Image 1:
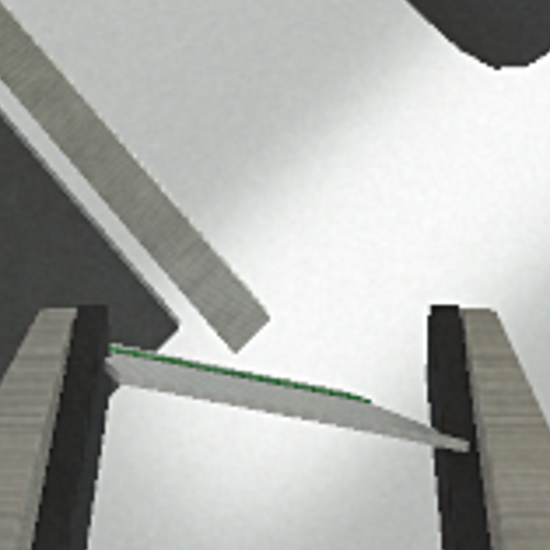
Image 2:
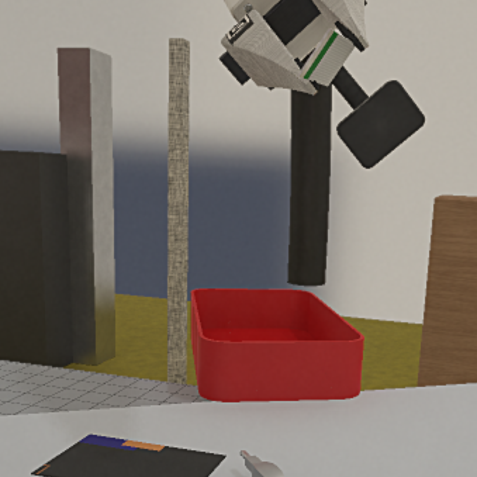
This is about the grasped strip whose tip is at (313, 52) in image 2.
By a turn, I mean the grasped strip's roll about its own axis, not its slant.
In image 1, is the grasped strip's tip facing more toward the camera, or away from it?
Away
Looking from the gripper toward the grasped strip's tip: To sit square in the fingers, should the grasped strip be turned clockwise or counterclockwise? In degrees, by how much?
11 degrees counterclockwise
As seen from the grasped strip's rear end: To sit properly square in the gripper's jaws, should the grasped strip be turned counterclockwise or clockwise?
Counterclockwise
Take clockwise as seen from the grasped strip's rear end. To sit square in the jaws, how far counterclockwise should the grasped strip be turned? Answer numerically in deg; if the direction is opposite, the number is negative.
11
